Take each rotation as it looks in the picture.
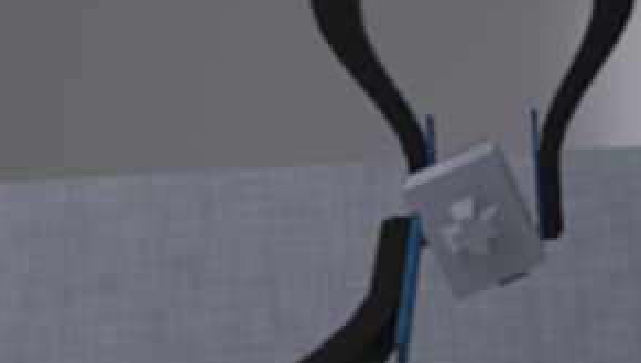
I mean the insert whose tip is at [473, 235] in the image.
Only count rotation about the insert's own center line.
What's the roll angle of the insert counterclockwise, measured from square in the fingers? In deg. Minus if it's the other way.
21

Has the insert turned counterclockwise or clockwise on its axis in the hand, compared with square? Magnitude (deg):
21 deg counterclockwise
